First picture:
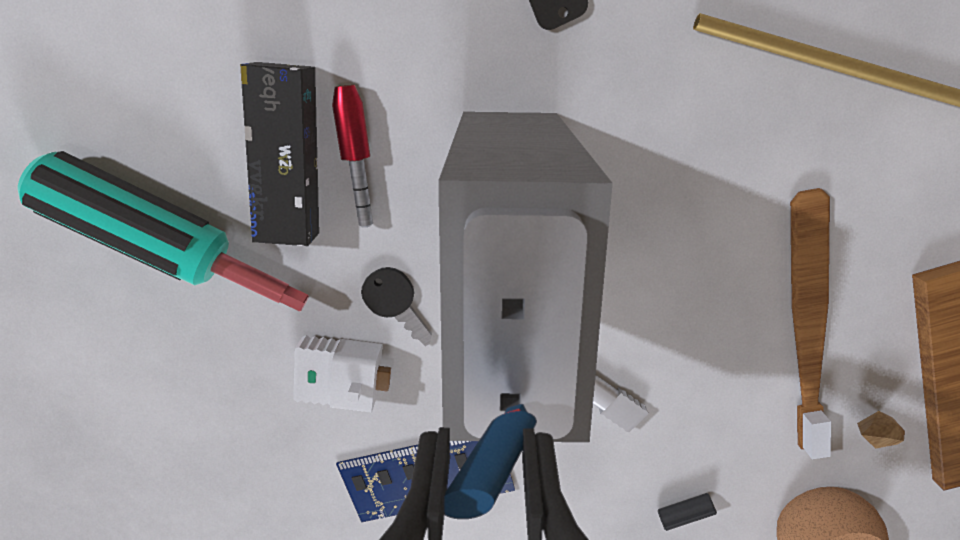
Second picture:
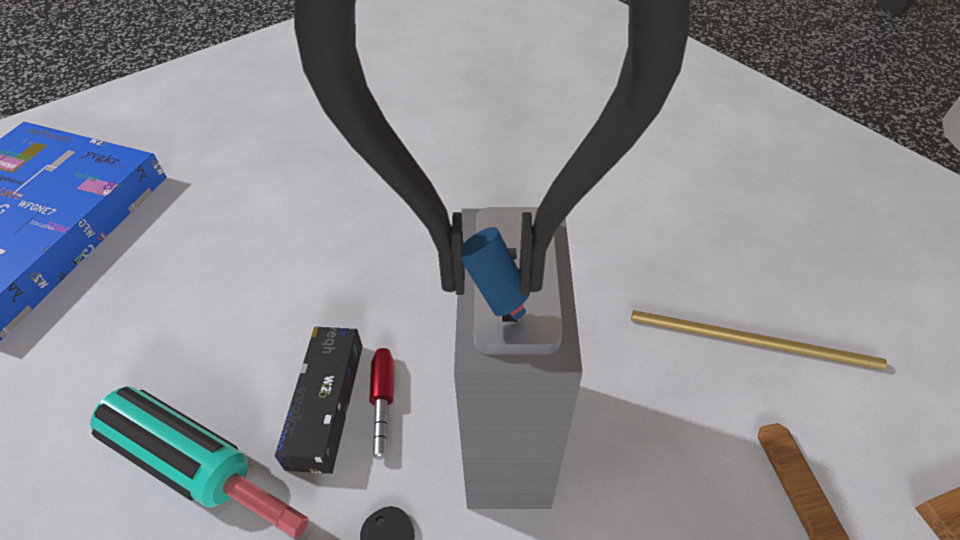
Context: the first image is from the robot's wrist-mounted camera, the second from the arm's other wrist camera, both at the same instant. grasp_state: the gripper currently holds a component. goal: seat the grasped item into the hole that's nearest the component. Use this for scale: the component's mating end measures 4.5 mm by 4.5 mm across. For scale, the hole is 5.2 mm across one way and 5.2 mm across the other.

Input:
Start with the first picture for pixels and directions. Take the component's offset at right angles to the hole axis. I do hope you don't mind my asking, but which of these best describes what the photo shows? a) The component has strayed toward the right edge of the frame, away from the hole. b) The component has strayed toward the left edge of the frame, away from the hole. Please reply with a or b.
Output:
a
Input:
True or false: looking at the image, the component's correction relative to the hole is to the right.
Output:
False
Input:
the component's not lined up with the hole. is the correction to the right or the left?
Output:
to the left
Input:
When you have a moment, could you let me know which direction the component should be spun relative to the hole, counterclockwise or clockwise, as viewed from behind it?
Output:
Clockwise
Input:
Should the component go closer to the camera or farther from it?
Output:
Closer
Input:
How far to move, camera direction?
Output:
1.2 mm toward the camera.
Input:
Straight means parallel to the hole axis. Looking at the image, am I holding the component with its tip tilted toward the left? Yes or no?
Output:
No
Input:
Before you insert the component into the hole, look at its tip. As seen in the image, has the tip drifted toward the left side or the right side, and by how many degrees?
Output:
The right side, 20 degrees
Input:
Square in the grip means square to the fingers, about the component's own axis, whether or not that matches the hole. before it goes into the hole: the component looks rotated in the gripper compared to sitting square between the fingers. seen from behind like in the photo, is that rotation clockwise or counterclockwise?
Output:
counterclockwise
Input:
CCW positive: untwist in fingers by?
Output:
-30°
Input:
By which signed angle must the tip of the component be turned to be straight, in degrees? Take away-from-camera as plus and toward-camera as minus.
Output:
-3°
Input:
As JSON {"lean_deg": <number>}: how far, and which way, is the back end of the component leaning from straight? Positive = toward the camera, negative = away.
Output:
{"lean_deg": 3}
